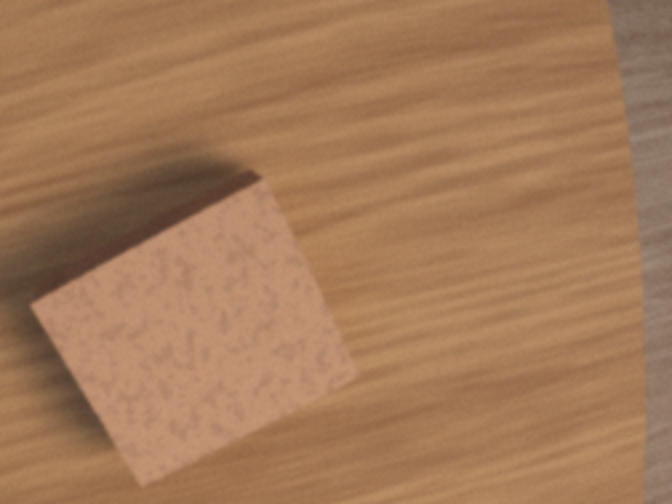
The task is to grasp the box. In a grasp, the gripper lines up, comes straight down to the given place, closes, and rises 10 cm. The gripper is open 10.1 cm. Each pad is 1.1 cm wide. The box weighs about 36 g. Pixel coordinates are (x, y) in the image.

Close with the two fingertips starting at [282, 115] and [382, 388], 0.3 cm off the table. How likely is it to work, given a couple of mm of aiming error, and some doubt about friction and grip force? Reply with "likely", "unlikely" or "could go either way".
unlikely
